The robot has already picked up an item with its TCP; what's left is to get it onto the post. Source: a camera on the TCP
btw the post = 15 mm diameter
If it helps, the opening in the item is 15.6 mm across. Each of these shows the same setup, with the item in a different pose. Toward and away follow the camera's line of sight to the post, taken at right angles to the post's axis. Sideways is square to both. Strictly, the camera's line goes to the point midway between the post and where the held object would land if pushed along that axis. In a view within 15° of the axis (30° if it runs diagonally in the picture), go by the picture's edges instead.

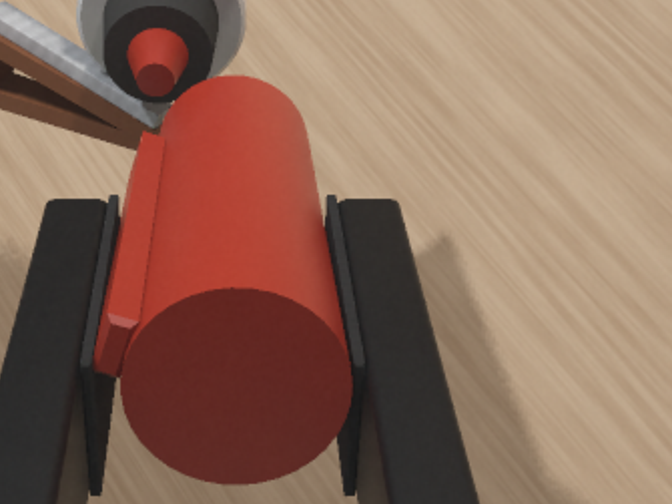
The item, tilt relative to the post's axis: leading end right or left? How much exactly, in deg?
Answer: 1 degree right
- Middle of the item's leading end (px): [233, 146]
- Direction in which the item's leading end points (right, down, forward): [0.00, -0.41, 0.91]

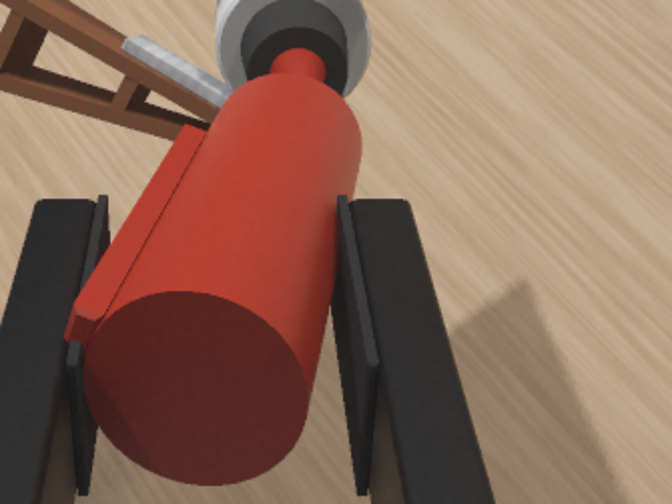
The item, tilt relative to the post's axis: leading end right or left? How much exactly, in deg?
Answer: 10 degrees right
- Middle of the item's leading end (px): [287, 144]
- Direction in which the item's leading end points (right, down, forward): [0.19, -0.41, 0.89]

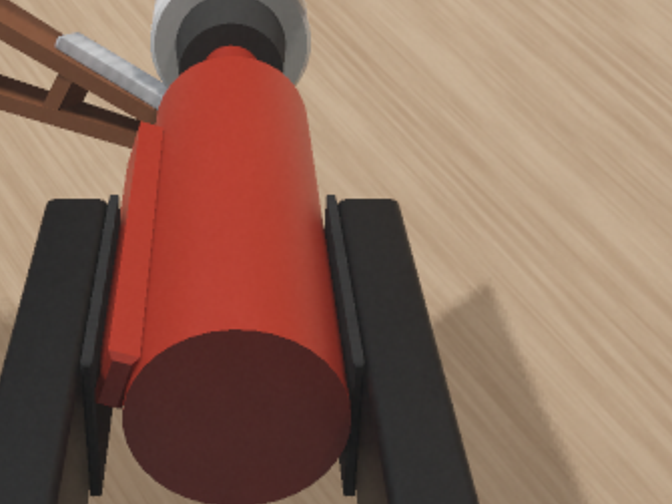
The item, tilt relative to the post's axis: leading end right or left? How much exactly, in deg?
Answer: 0 degrees
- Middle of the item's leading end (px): [231, 125]
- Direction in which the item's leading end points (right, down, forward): [0.00, -0.50, 0.87]

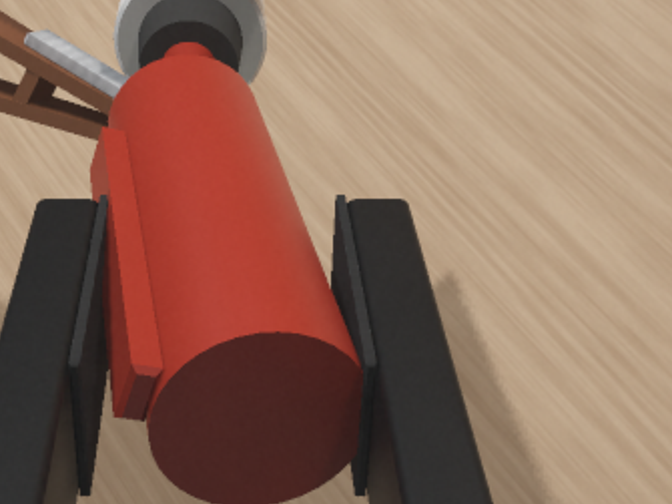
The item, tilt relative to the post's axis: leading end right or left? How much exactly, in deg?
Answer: 8 degrees left
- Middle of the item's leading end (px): [183, 124]
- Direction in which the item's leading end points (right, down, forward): [-0.14, -0.51, 0.85]

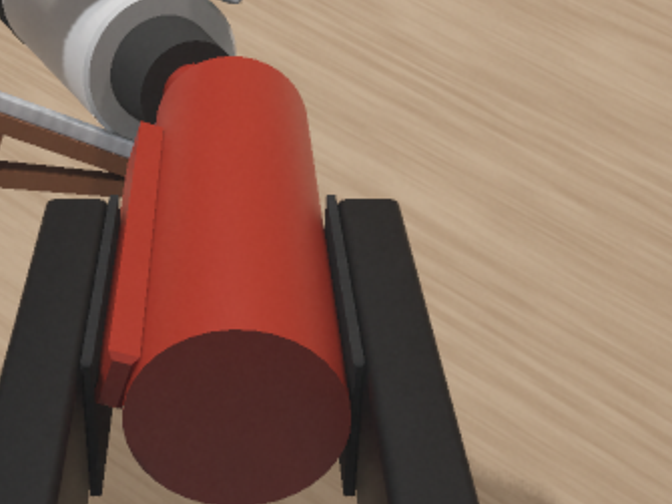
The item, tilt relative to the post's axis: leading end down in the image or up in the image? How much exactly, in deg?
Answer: 19 degrees up
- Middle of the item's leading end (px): [231, 125]
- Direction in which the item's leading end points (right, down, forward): [0.00, -0.50, 0.87]

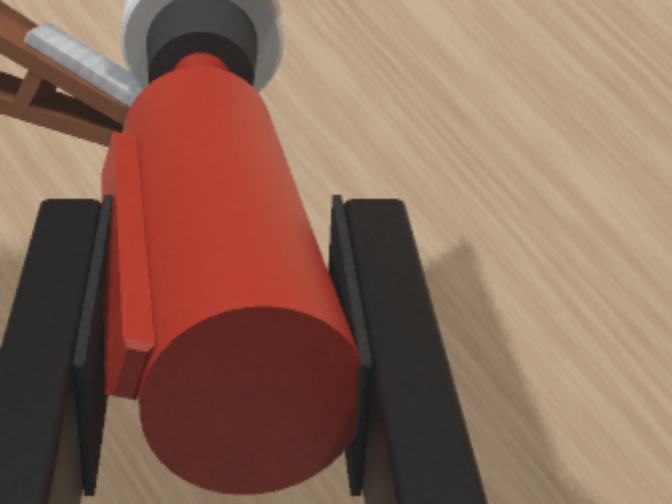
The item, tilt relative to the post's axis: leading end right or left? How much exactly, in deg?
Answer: 6 degrees left
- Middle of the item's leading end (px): [197, 137]
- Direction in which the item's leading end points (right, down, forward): [-0.10, -0.45, 0.89]

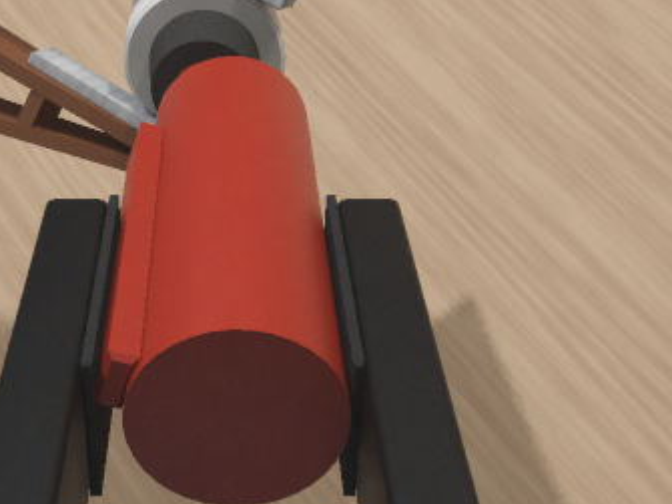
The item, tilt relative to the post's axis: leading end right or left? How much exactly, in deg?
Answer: 0 degrees
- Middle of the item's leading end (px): [231, 125]
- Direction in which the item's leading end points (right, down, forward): [0.00, -0.50, 0.87]

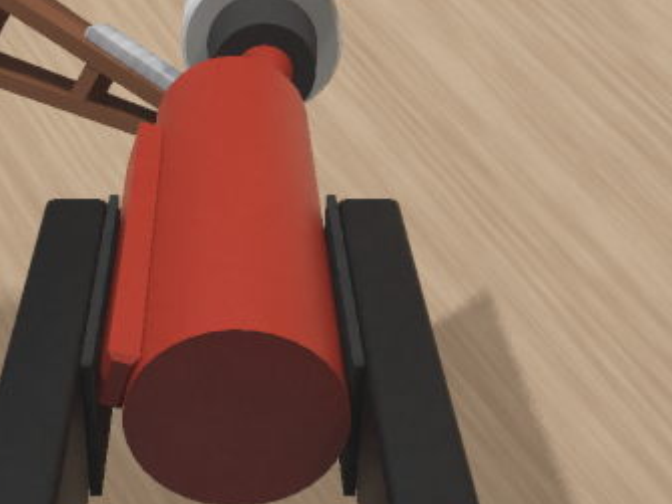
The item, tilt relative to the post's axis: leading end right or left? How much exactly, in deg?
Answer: 0 degrees
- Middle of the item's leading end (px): [231, 125]
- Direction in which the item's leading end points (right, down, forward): [0.00, -0.50, 0.87]
